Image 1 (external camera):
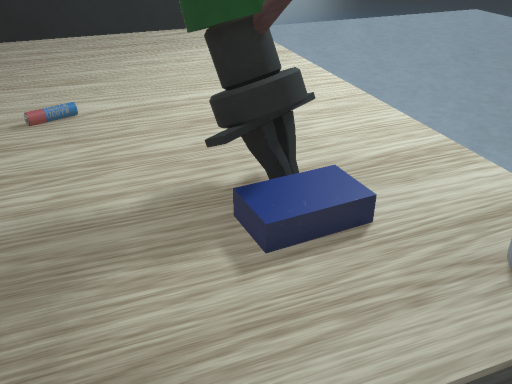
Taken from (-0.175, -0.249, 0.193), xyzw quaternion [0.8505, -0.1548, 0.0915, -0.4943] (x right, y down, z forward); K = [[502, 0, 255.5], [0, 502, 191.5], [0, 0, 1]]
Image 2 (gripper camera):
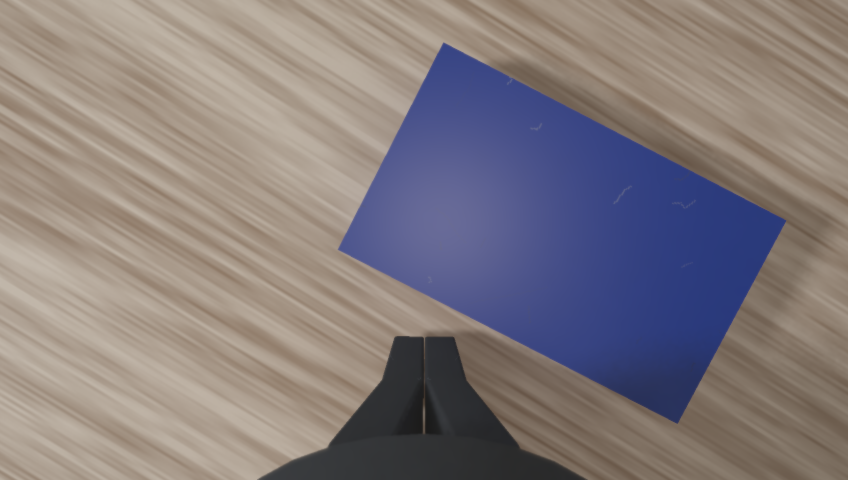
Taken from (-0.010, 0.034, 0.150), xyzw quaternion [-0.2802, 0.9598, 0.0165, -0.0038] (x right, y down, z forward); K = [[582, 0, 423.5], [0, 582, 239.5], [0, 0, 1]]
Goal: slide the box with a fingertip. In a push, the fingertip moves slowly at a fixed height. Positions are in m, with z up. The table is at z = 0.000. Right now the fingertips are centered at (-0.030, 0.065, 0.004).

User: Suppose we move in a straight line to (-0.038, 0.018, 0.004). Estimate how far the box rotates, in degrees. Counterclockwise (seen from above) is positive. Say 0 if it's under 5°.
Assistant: 0

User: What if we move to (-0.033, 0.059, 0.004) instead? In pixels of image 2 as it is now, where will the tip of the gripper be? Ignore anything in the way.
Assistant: (446, 354)

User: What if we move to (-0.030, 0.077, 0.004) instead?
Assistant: (397, 407)
